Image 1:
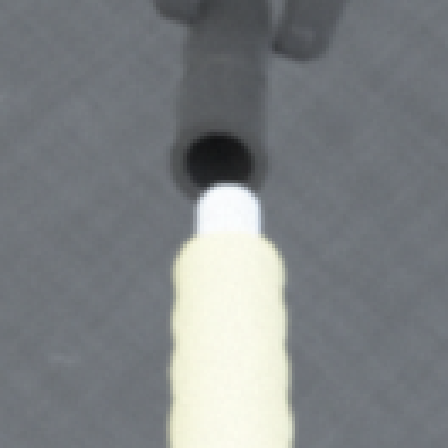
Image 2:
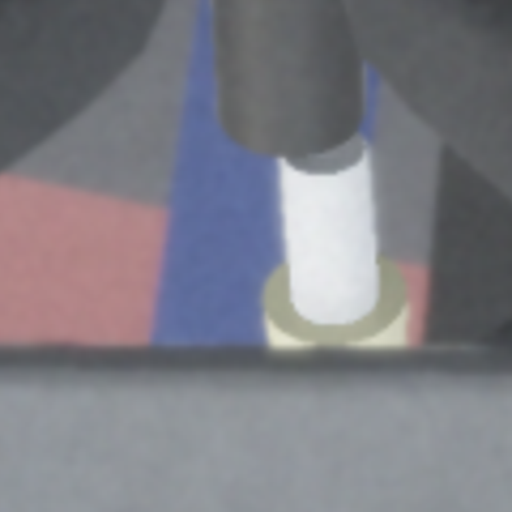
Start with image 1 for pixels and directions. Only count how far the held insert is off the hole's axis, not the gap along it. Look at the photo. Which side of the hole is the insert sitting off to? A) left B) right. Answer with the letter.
B
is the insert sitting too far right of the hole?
yes
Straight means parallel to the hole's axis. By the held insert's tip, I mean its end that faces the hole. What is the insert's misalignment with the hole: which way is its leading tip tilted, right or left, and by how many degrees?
Left, 2 degrees
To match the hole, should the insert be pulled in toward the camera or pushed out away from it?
Pulled in
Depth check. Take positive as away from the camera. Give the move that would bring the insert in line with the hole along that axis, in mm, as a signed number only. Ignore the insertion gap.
-2
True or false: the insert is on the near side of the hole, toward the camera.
False
